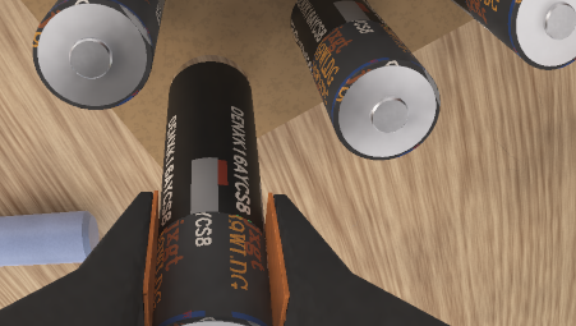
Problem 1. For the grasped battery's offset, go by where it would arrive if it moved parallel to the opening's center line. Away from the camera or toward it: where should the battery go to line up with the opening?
Away from it
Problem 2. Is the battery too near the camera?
Yes
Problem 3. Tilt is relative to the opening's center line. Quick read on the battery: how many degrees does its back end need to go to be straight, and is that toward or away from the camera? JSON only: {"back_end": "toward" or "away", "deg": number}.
{"back_end": "toward", "deg": 11}
